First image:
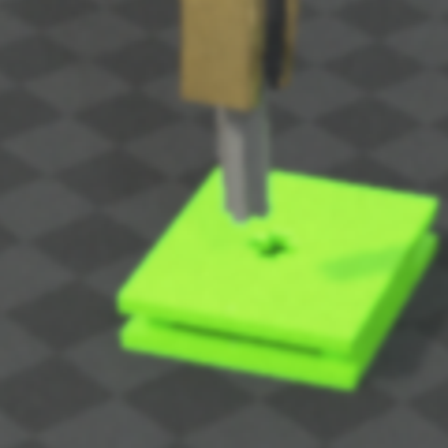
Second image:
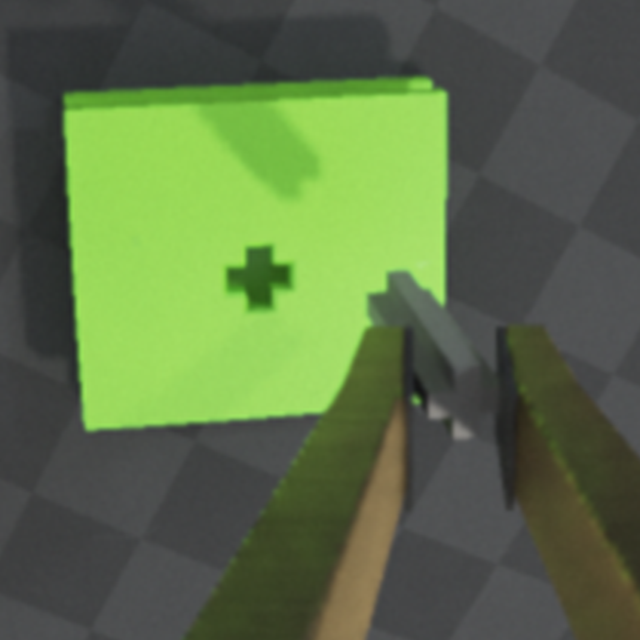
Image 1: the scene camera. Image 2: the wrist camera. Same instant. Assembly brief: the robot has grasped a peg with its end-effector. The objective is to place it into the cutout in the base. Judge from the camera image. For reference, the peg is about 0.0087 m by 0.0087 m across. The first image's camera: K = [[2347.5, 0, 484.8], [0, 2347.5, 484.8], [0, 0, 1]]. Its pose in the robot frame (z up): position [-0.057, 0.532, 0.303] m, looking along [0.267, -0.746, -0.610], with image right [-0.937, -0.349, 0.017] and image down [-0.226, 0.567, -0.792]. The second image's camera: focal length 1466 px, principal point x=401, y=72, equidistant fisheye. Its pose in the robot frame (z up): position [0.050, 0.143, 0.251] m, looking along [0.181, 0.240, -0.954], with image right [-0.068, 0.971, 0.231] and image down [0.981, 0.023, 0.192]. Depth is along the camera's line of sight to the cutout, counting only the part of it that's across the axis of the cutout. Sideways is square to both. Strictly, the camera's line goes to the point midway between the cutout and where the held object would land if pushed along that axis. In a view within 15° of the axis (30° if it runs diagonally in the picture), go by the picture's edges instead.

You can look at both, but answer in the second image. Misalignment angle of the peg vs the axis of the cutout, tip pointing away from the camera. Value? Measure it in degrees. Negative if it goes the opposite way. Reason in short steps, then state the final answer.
If it were straight, the peg would be seen about 24° from end-on
It's seen about 24° from end-on
Its rear end leans 24 - 24 = 0°
=> 0

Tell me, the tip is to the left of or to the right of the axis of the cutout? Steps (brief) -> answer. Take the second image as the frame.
Tip at x=397, y=300, cutout at x=259, y=278
Gap along the axis ≈ 16.7 mm
Pushed straight in, it lands at x=370, y=261
Its miss has a component of 106.0 px to the right
Scale that way ≈ 7.02 px/mm
Offset = 106.0 / 7.02 = 15.1 mm
=> right
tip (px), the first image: x=247, y=212
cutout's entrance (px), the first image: x=273, y=244
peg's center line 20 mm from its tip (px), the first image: x=242, y=118
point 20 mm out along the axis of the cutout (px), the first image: x=269, y=155
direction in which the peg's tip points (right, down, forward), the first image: [-0.02, 0.79, 0.61]
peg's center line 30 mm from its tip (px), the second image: x=457, y=389
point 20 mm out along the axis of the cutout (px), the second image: x=281, y=329
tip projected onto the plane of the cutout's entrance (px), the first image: x=251, y=287

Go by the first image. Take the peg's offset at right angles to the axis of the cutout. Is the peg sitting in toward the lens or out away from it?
in

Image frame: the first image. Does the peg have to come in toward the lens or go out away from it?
out

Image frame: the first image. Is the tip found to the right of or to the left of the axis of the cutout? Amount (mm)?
left, 4.8 mm
